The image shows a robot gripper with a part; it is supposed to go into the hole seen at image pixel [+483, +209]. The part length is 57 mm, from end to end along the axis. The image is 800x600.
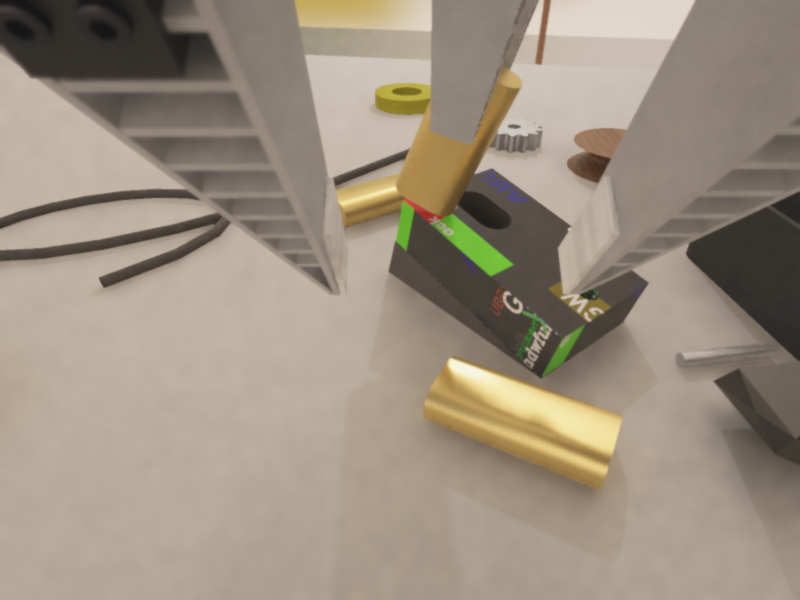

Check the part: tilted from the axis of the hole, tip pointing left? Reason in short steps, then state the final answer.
Tip at (424,196)
20 mm back along its center line: (443,157)
If it were straight, that would be at (433,153)
The difference has a component of 10.7 px right
At about 2.6 px/mm, that's 10.7 / 2.6 = 4.1 mm
Its rear end leans asin(4.1 / 20) = 12° that way, so its tip points left
Answer: yes

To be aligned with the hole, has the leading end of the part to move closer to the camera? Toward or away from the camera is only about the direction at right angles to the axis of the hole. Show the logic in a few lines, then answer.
Tip at (424,196), hole at (483,209)
Gap along the axis ≈ 5.2 mm
Pushed straight in, it lands at (422,206)
Its miss has a component of 11.8 px closer to the camera
Scale that way ≈ 1.38 px/mm
Offset = 11.8 / 1.38 = 8.6 mm
Answer: no

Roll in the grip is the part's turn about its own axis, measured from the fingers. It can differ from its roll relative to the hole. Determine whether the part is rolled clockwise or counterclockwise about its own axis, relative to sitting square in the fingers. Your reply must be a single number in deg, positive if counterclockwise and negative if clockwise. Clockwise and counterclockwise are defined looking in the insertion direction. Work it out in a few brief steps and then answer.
Across its tip, its midline runs from (397,180) to (452,212)
Square in the fingers, that would run from (397,180) to (452,212)
So it's rolled about 0°
Answer: 0

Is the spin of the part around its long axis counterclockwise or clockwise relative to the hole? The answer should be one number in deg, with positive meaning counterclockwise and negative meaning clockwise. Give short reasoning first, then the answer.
Across its tip, its midline runs from (397,180) to (452,212)
Matched to the hole, that would run from (406,176) to (444,218)
So it's rolled about 29° counterclockwise
Answer: 29

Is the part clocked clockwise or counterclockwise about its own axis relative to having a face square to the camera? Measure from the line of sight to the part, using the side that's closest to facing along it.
clockwise

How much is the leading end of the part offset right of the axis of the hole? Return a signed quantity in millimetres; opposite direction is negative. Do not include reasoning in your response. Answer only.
-24.9

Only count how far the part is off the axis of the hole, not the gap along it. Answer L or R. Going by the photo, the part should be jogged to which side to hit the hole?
R
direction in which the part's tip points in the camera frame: [-0.33, 0.63, 0.70]
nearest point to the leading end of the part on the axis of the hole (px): (486,199)
